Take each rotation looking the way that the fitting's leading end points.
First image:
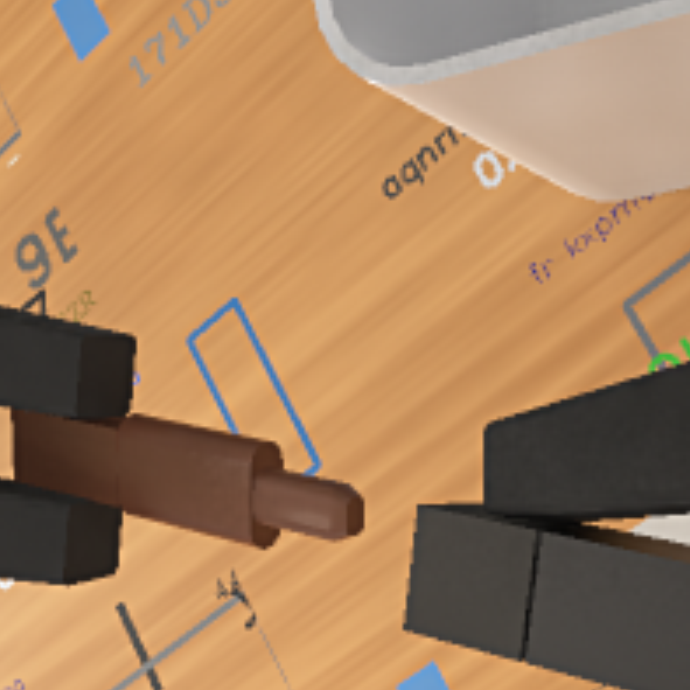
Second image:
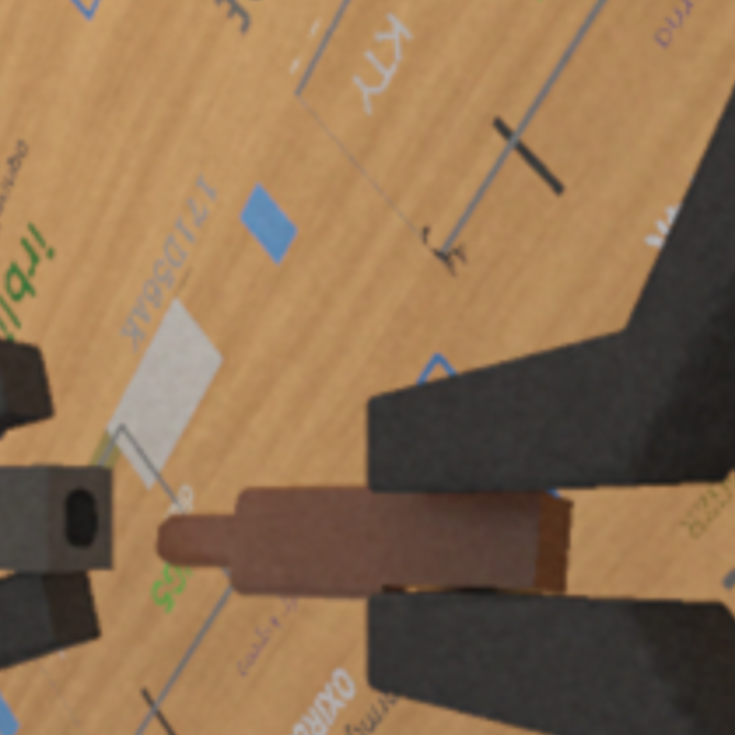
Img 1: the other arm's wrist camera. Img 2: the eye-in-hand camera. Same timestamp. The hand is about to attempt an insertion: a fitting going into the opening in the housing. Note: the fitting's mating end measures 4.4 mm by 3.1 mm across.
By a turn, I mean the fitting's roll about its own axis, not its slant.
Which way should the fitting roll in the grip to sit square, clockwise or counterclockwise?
counterclockwise
